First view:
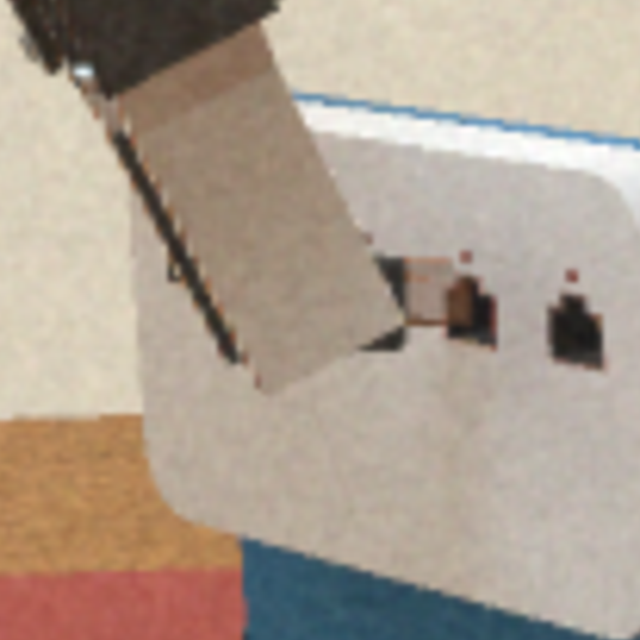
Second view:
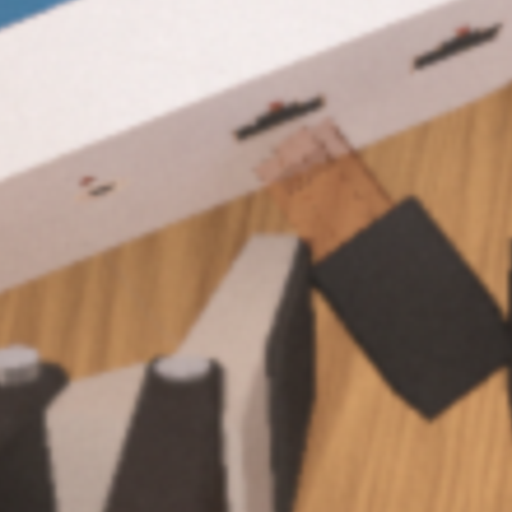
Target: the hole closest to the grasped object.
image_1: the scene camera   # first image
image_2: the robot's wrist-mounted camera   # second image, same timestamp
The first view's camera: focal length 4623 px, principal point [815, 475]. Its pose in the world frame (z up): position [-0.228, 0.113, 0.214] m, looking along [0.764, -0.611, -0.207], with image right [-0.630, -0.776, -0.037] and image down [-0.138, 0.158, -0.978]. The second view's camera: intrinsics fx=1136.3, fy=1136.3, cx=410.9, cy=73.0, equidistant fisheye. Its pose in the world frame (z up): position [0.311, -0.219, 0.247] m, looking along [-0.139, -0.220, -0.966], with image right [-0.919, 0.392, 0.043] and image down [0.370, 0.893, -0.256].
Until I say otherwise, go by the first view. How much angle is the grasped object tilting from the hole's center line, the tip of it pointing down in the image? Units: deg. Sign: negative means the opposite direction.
4
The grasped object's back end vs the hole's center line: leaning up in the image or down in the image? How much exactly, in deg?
4° up
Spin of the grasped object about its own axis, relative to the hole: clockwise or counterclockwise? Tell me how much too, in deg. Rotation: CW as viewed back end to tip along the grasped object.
1° counterclockwise
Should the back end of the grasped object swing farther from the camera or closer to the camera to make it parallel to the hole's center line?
Farther
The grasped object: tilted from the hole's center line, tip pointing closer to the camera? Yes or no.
No
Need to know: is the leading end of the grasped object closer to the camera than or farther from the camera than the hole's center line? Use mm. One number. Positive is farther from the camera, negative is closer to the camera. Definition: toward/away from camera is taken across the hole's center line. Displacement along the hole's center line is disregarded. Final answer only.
-1
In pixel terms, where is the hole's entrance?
[470, 317]
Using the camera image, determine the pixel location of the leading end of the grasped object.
[439, 296]
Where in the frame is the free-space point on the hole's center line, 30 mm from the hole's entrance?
[292, 347]
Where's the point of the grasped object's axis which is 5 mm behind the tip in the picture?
[415, 297]
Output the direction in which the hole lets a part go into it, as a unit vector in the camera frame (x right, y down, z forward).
[0.78, -0.16, 0.61]
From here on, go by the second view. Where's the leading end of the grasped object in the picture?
[293, 149]
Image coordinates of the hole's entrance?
[279, 118]
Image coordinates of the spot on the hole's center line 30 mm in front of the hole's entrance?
[367, 330]
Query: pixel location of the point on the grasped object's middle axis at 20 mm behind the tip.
[386, 273]
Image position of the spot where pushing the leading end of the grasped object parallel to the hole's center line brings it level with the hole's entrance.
[278, 112]
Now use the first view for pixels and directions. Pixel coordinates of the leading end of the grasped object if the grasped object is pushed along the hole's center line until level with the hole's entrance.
[469, 291]
